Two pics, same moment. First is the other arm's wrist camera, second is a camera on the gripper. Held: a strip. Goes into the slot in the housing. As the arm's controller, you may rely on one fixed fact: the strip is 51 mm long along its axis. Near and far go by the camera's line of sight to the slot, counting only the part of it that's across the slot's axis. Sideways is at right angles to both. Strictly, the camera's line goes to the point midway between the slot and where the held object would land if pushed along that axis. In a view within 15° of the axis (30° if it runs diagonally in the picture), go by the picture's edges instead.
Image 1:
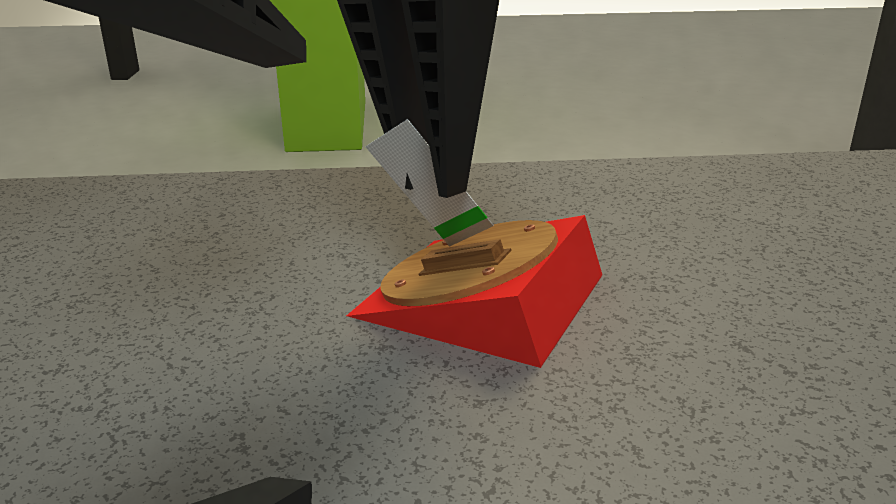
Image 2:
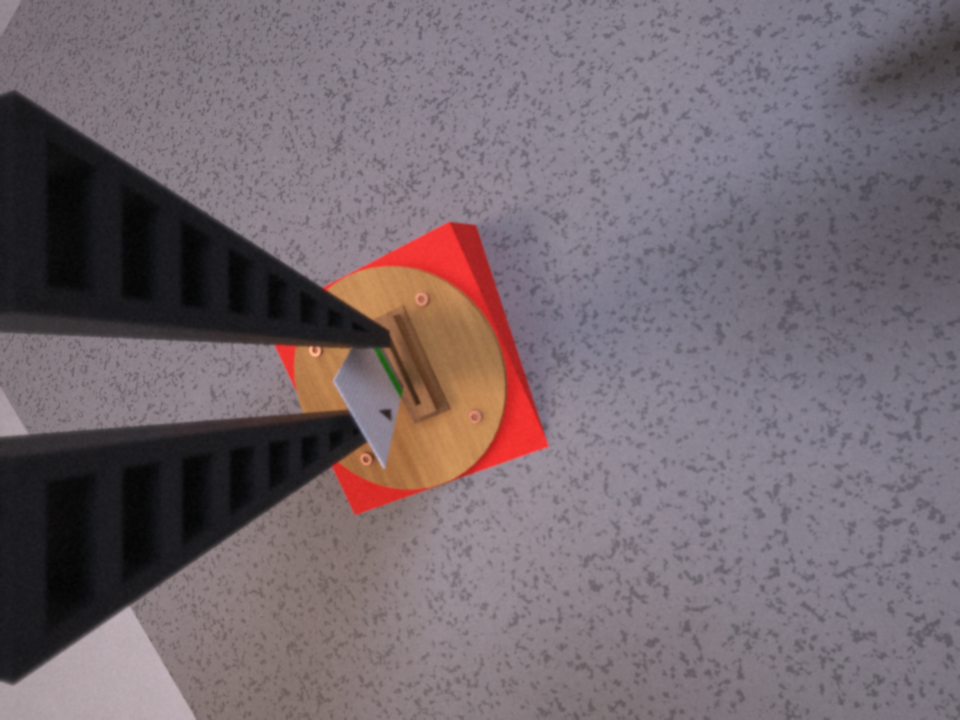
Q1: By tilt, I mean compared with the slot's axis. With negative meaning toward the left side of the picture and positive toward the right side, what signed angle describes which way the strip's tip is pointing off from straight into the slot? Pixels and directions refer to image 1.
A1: +19.7°

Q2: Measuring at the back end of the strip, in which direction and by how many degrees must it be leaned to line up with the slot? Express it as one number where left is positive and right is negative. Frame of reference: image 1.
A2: -19.7°

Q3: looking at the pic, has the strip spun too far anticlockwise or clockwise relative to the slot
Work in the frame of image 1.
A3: clockwise

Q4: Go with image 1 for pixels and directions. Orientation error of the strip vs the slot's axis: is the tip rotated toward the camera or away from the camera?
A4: away

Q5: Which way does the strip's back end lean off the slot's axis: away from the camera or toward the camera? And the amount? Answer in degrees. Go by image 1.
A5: 4.3° toward

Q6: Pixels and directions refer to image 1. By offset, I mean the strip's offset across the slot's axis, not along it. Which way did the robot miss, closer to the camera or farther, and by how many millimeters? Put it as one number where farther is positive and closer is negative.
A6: -2.5 mm

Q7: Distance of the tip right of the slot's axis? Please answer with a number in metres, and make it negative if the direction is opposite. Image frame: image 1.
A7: 0.0057

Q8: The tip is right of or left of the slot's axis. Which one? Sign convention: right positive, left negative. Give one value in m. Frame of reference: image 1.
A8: 0.0057

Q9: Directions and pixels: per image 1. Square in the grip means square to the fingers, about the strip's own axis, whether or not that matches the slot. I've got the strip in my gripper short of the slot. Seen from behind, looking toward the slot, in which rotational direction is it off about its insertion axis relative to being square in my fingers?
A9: Counter-clockwise

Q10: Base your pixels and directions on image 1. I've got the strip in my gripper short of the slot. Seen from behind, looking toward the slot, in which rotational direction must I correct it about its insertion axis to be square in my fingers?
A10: Clockwise
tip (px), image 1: [471, 236]
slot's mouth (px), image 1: [459, 249]
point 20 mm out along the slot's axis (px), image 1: [443, 201]
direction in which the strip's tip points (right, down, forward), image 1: [0.62, 0.72, 0.31]
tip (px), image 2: [385, 354]
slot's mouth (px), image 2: [402, 369]
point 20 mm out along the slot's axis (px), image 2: [372, 383]
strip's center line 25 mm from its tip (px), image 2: [374, 383]
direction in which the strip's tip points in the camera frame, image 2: [-0.06, -0.32, 0.95]
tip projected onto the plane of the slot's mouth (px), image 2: [391, 351]
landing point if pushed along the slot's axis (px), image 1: [474, 246]

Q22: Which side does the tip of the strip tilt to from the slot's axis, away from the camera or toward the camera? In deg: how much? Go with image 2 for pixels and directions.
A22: 14.2° away

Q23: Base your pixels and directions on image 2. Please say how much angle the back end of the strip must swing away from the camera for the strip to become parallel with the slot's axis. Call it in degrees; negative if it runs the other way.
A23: 14.2
